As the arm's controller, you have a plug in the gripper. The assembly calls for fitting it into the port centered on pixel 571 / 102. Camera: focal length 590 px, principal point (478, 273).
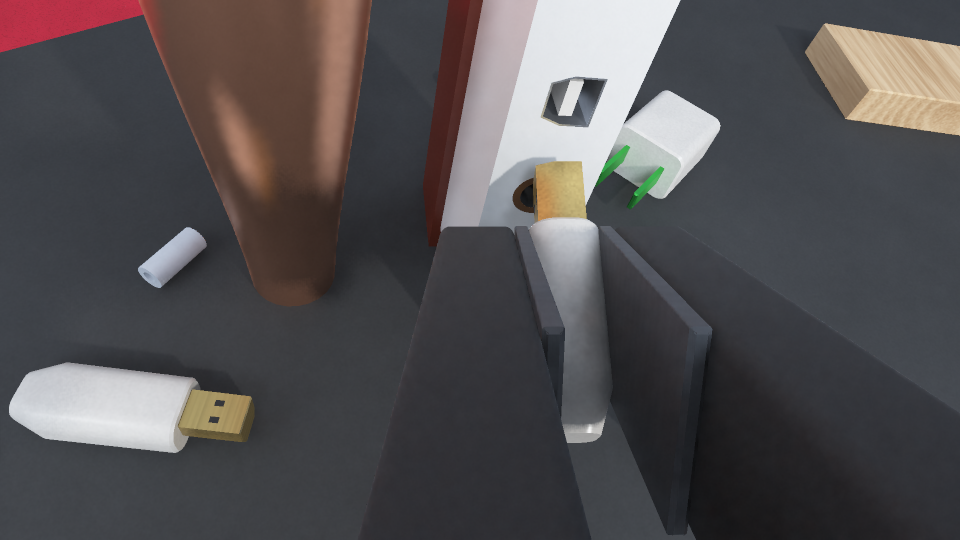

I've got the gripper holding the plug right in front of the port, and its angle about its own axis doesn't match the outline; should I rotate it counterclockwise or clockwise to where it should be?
Rotate it 11° clockwise.
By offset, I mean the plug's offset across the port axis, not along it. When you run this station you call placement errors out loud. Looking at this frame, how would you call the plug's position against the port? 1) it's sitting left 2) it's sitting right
1
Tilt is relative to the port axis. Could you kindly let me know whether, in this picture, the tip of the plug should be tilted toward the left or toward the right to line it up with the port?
The tip should be tilted toward the left.
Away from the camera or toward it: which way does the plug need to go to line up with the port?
toward
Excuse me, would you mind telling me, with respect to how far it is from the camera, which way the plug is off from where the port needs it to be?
Too far from the camera
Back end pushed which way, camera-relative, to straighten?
Toward the camera.
